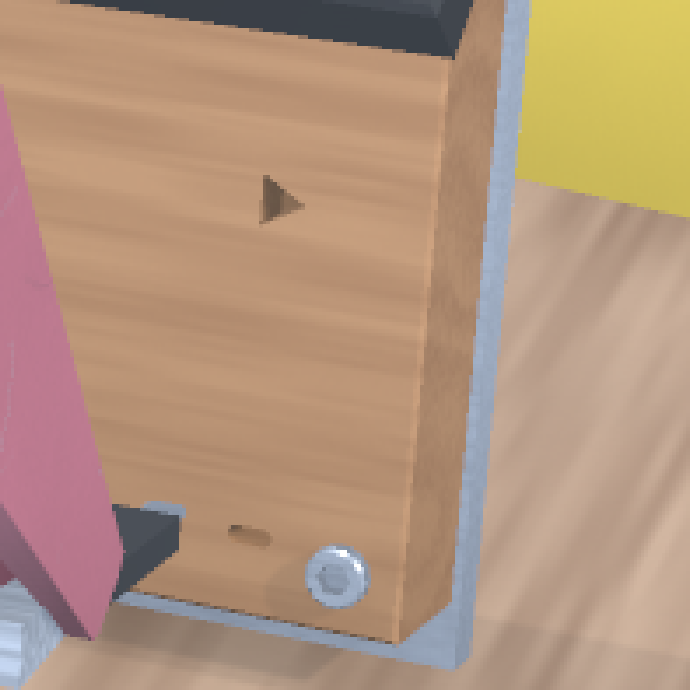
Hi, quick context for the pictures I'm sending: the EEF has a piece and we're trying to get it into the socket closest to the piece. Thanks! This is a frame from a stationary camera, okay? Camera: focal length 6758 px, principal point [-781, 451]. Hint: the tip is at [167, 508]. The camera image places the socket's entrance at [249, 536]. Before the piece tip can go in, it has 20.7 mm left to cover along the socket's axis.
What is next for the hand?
Move the piece 8.4 mm down in the image. Then push it straight in.
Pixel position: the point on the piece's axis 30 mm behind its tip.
[23, 620]
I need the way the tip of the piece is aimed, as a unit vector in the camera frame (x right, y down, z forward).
[0.50, -0.29, 0.82]
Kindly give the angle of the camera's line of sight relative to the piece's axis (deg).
29°
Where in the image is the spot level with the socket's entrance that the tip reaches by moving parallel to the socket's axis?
[258, 444]
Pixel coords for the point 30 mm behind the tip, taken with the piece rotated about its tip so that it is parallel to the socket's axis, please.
[24, 608]
